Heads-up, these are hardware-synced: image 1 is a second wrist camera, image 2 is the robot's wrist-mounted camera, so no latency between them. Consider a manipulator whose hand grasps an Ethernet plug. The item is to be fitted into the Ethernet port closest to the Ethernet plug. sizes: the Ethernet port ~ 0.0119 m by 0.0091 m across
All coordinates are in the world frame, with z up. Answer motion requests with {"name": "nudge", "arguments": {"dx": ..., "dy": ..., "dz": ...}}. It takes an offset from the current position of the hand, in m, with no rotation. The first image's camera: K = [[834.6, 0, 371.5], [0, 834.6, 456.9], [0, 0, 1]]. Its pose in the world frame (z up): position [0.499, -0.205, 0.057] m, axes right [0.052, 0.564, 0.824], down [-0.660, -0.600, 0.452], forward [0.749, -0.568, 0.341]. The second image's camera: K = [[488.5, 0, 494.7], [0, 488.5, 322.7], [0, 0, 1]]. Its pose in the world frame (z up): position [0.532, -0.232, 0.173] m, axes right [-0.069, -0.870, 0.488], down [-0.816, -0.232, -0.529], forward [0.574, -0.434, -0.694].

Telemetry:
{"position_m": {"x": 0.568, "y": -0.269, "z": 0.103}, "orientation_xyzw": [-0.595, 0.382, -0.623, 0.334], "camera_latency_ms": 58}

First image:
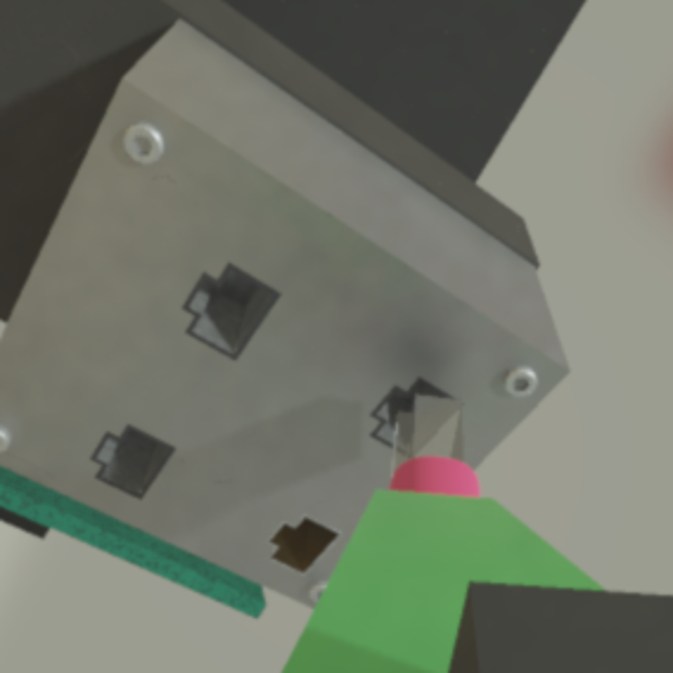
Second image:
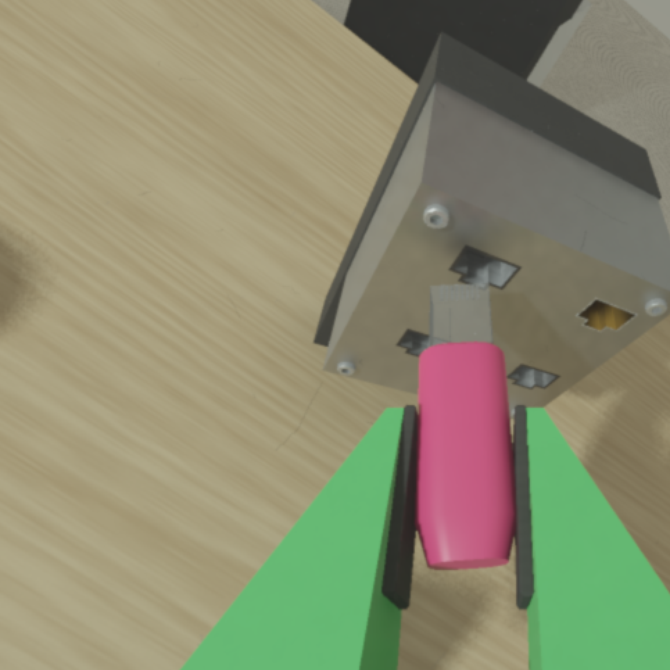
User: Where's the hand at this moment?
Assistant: {"x": 0.568, "y": -0.269, "z": 0.103}
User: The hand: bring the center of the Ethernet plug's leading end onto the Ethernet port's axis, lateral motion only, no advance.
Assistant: {"name": "nudge", "arguments": {"dx": 0.000, "dy": -0.005, "dz": 0.001}}
